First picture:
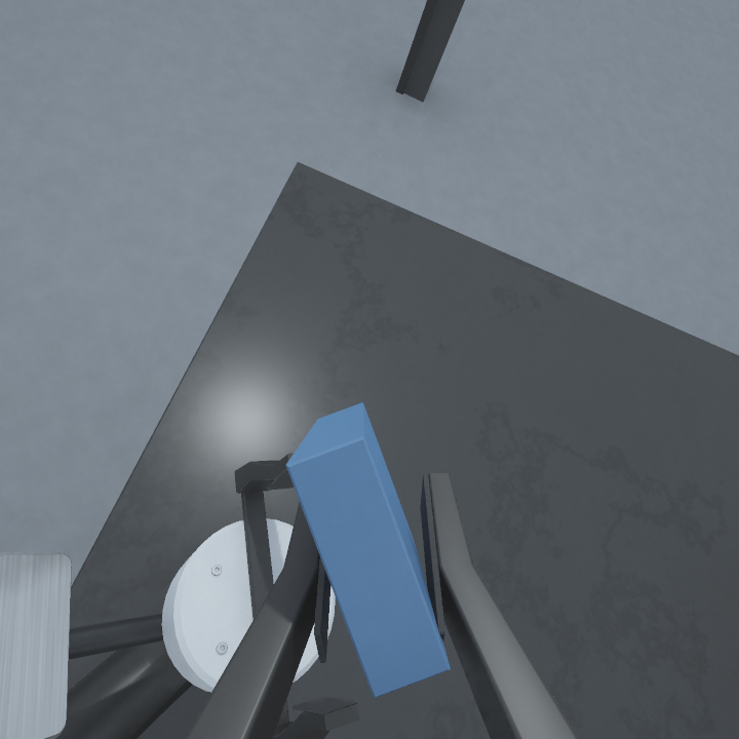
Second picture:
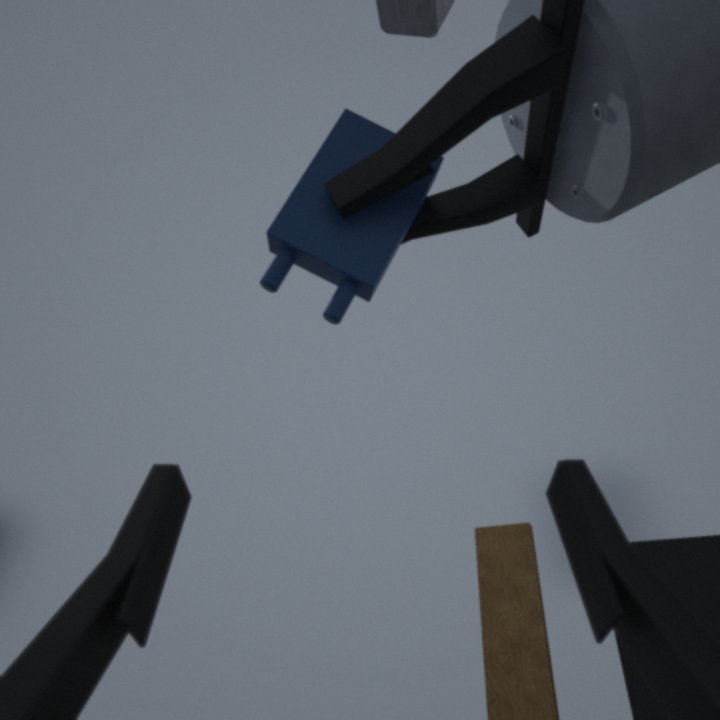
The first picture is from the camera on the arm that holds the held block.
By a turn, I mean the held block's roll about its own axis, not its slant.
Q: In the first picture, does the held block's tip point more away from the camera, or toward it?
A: away
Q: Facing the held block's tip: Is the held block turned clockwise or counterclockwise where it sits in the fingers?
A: clockwise
